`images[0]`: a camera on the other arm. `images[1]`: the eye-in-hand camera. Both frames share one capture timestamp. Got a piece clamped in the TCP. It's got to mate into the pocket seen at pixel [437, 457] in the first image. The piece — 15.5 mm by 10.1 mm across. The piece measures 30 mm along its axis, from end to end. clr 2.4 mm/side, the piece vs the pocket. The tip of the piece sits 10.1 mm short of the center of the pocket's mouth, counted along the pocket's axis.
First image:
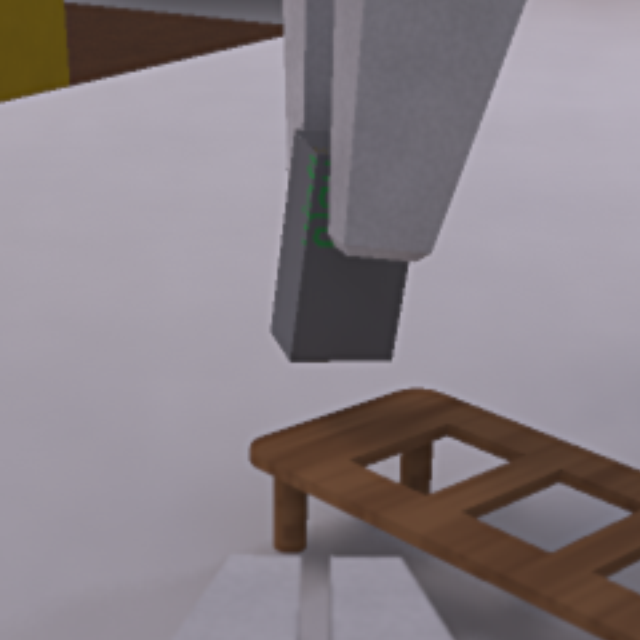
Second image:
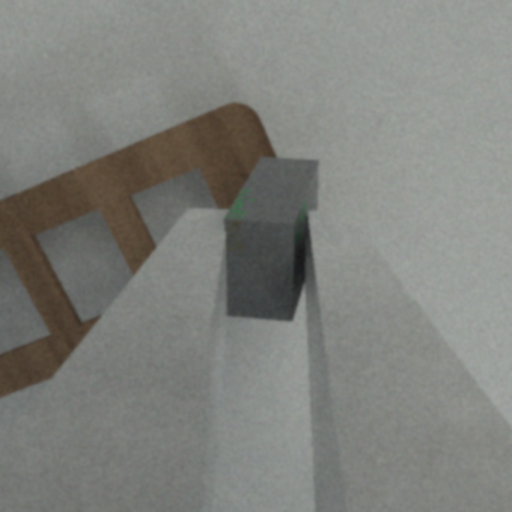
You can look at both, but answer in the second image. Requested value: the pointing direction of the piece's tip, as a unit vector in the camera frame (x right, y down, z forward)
[0.15, -0.37, 0.92]
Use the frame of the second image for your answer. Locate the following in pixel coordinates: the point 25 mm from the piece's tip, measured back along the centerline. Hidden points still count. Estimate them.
(264, 258)
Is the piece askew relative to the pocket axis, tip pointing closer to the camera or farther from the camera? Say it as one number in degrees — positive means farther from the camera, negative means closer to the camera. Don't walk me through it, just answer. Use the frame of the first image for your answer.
4
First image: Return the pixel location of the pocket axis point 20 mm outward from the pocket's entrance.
(446, 319)
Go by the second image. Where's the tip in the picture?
(289, 200)
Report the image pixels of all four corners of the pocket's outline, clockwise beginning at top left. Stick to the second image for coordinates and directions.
(128, 196), (198, 167), (243, 262), (174, 289)
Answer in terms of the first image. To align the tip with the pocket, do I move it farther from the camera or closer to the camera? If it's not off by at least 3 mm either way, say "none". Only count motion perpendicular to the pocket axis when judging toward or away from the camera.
closer
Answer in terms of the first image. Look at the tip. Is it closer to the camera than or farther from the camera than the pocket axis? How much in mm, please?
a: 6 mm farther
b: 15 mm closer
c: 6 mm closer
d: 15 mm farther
d
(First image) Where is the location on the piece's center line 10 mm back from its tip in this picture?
(340, 282)
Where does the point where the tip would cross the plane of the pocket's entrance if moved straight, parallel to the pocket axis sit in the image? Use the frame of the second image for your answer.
(291, 185)
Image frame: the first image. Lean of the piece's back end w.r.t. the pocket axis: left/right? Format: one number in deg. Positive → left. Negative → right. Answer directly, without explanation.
-7
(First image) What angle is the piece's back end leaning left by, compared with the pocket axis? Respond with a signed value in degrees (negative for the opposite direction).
-7
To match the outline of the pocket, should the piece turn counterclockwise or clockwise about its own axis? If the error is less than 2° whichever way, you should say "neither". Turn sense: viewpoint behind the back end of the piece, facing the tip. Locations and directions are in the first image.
counterclockwise
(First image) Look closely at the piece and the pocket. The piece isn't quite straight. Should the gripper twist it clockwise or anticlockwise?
anticlockwise
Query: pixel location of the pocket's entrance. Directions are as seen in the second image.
(186, 229)
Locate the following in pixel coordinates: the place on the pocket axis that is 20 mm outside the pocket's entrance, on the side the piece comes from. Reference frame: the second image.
(167, 265)
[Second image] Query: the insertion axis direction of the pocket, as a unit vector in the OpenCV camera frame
[0.04, -0.30, 0.95]
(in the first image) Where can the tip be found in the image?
(330, 346)
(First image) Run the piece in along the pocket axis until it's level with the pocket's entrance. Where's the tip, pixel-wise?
(329, 411)
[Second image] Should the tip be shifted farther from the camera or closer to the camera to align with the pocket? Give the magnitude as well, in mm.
farther, 15 mm
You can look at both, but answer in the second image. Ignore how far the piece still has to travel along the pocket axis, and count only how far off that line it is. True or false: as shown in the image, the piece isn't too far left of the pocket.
True
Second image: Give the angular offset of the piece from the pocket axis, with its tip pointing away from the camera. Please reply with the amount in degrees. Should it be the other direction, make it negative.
-7
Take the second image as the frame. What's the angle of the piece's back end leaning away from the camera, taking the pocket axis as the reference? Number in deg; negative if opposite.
7
